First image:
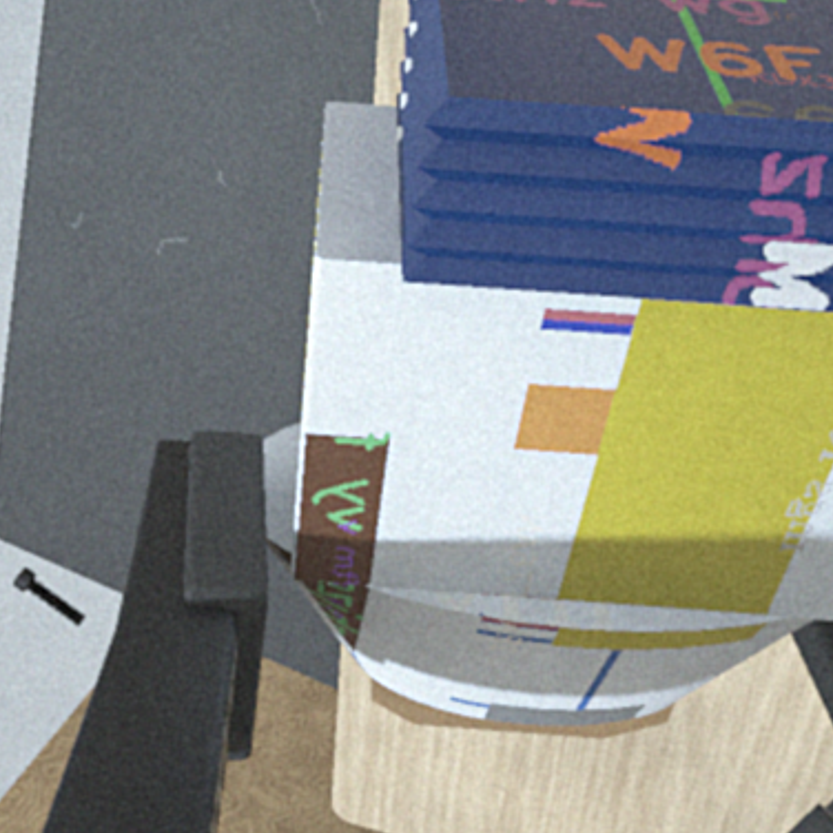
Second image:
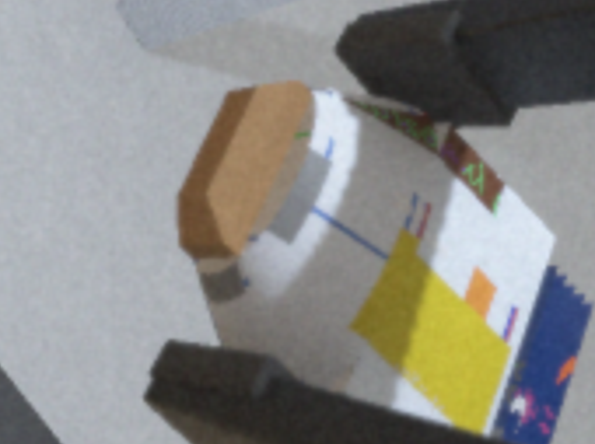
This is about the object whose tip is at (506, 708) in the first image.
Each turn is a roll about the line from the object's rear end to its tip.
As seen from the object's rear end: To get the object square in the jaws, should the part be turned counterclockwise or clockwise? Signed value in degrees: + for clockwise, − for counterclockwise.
-5
